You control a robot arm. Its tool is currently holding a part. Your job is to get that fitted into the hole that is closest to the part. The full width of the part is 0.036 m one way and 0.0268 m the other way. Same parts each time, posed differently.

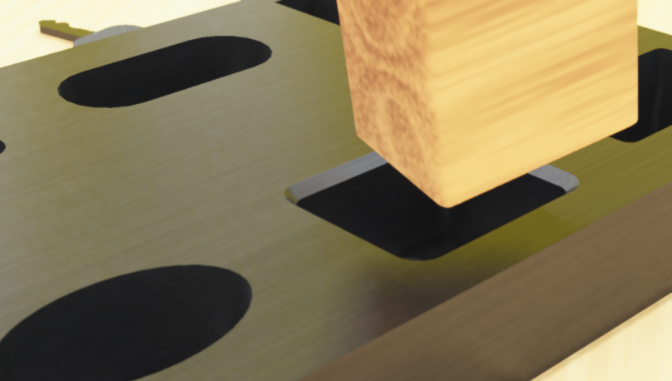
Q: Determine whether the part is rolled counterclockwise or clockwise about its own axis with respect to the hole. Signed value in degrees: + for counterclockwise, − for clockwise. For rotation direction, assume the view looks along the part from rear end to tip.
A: -15
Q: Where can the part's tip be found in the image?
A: (494, 129)
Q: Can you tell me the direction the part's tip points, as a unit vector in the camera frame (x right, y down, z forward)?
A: [0.14, 0.81, 0.57]
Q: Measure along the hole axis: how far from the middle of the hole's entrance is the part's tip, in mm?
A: 15.2 mm

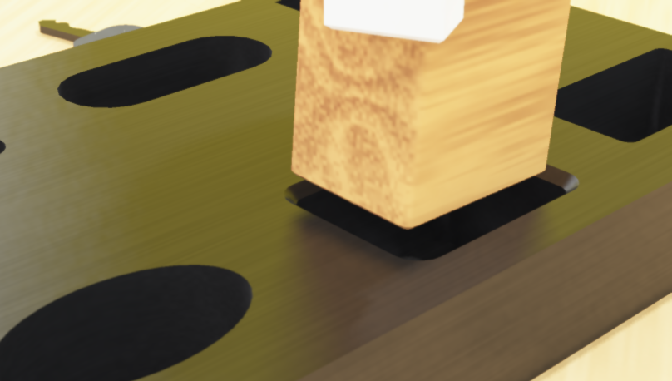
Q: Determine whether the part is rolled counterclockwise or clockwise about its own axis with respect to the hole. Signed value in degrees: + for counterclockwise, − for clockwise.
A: 2
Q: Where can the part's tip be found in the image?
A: (419, 172)
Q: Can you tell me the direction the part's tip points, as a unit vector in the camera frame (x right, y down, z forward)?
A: [-0.06, 0.89, 0.44]
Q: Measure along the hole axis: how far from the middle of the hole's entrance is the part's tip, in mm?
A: 2.9 mm
